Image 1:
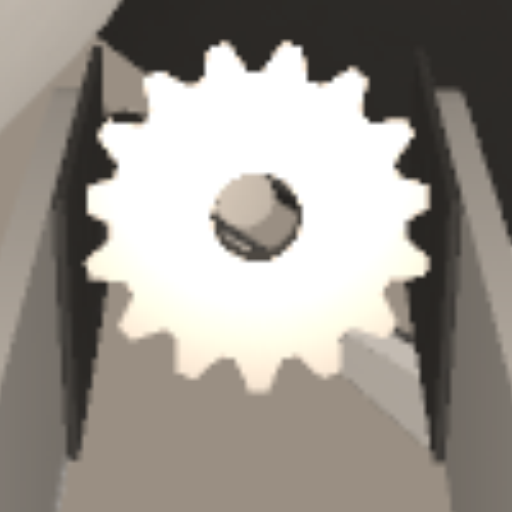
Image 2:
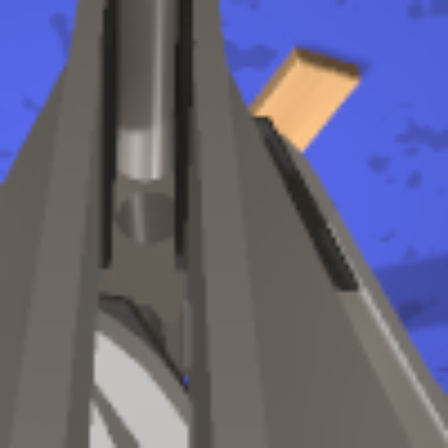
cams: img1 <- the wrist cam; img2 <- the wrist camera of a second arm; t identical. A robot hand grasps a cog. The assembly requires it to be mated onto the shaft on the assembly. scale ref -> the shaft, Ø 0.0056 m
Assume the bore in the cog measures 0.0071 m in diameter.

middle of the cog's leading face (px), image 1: (256, 210)
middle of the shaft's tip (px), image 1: (243, 197)
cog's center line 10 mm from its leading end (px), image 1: (256, 214)
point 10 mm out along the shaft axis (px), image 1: (266, 206)
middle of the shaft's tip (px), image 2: (144, 163)
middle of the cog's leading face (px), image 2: (149, 217)
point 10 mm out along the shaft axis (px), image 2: (143, 233)
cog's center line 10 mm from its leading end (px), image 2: (154, 269)
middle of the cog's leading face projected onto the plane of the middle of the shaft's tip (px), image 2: (151, 163)
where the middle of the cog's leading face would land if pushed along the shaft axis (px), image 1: (240, 203)

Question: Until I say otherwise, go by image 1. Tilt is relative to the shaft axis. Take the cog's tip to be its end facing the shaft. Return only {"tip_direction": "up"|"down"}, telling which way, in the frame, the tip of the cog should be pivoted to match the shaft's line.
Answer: {"tip_direction": "up"}

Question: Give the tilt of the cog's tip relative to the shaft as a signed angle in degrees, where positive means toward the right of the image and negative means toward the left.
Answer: +12°

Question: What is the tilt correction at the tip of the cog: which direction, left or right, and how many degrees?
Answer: Left, 12°
